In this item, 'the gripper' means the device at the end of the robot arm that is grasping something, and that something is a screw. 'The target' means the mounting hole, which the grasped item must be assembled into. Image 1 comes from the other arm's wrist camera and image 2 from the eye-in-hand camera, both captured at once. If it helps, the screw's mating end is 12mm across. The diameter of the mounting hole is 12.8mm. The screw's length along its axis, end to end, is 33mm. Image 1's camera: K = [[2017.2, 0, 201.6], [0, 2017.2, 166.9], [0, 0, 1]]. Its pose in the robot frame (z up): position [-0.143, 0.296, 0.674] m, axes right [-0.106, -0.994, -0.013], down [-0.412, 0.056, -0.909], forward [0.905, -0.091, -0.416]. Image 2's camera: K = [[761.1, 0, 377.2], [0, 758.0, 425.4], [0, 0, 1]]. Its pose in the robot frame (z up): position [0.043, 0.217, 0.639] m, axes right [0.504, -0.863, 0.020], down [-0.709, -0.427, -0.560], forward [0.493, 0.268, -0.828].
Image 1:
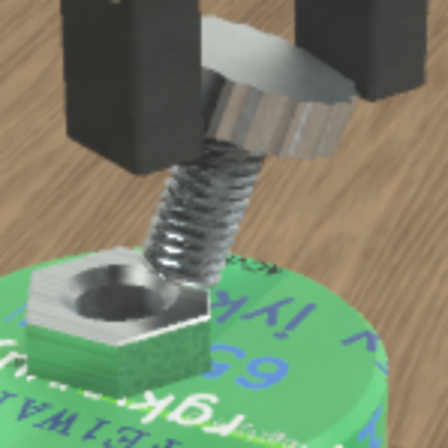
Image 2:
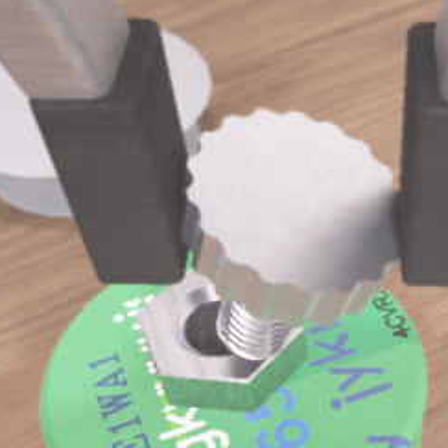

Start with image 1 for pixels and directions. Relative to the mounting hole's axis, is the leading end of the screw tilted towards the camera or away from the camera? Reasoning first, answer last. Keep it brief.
If it were straight, the screw would be seen about 63° from end-on
It's seen about 68° from end-on
Its top leans 68 - 63 = 5° away from the camera, so its leading end points towards the camera
So: towards
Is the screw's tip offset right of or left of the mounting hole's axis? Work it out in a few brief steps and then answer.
Leading end at [178, 270], mounting hole at [118, 292]
Gap along the axis ≈ 3.5 mm
Pushed straight in, it lands at [178, 293]
Its miss has a component of 59.9 px right
Scale that way ≈ 7.18 px/mm
Offset = 59.9 / 7.18 = 8.3 mm
So: right
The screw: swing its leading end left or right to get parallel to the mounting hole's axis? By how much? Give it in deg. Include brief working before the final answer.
Leading end at [178, 270]
30 mm back along its center line: [250, 75]
If it were straight, that would be at [174, 69]
The difference has a component of 77.2 px right
At about 7.51 px/mm, that's 77.2 / 7.51 = 10.3 mm
Its top leans asin(10.3 / 30) = 20° that way, so its leading end points left
So: right, 20°
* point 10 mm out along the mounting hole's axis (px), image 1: [116, 227]
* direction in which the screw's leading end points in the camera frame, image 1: [-0.33, 0.89, 0.32]
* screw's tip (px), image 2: [252, 329]
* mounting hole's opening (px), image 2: [219, 319]
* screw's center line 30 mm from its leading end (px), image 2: [298, 210]
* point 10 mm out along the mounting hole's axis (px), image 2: [209, 276]
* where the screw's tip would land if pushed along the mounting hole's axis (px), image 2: [254, 343]
